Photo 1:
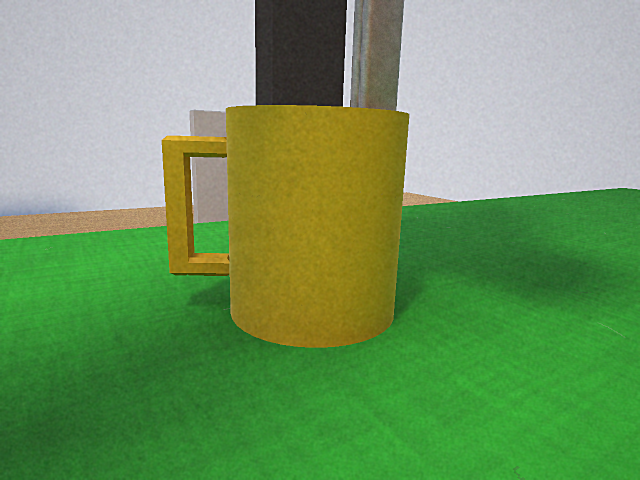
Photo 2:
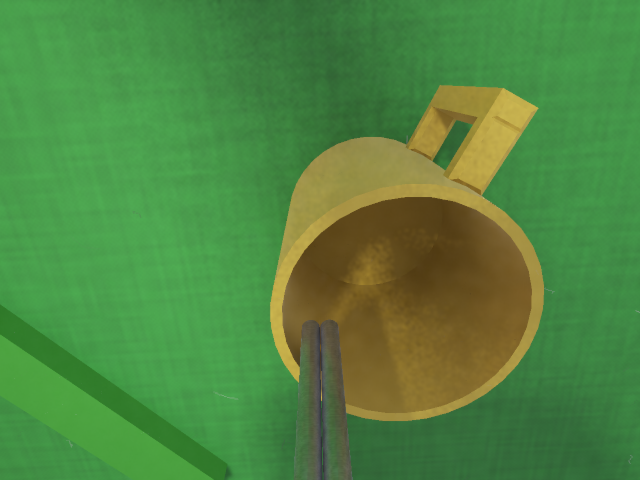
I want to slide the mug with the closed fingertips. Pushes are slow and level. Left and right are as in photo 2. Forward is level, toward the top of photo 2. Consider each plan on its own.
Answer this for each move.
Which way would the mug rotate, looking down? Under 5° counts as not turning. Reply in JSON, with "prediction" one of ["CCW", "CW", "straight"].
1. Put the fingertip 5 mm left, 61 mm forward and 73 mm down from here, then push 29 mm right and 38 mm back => {"prediction": "straight"}
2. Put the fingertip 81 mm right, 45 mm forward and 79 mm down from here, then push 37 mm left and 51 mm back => {"prediction": "CW"}
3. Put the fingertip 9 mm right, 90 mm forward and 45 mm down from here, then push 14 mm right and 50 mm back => {"prediction": "straight"}
